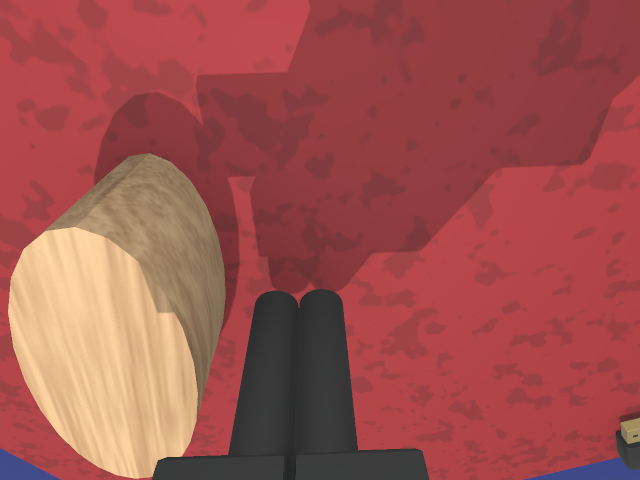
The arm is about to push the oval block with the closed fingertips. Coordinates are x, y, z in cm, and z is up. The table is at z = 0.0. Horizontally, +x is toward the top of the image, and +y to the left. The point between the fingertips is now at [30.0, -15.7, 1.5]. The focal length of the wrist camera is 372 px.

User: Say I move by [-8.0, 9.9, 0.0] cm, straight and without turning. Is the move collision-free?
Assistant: No

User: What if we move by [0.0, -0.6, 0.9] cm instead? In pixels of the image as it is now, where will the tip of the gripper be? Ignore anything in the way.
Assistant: [318, 337]

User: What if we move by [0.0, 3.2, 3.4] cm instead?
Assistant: [150, 428]
